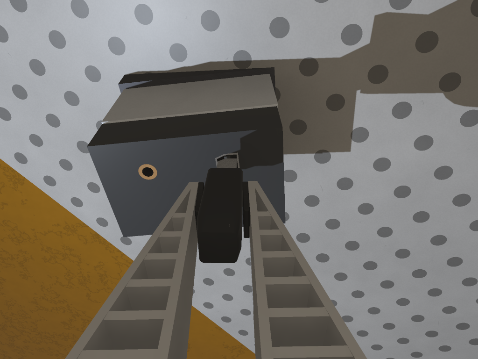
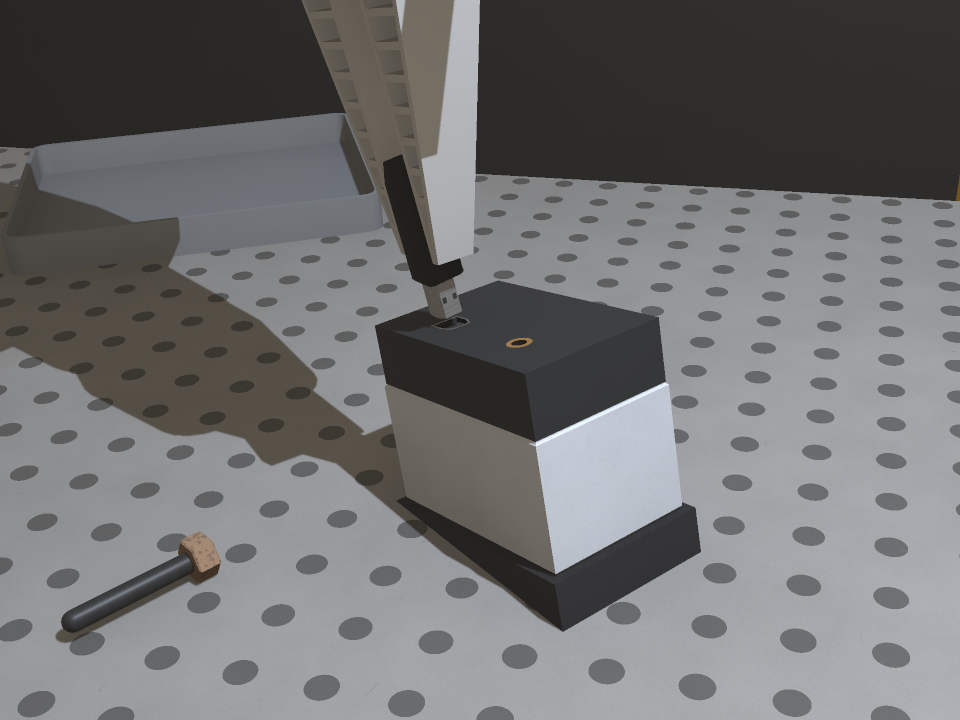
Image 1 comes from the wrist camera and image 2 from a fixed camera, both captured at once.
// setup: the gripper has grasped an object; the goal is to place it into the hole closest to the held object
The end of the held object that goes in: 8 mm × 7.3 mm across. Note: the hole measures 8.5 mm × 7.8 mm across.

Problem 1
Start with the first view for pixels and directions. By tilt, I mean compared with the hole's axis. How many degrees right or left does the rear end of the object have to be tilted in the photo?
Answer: 3° right.

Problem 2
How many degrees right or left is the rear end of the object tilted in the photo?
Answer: 3° left.

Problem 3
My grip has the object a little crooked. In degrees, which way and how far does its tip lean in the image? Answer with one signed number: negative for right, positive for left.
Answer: -3°

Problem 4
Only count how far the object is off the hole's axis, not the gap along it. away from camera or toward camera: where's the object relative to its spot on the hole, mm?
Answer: toward camera, 0.8 mm

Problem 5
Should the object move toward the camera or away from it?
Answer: away

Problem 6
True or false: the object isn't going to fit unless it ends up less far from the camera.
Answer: False

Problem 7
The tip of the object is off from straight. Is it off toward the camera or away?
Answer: away

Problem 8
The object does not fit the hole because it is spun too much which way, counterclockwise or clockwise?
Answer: clockwise
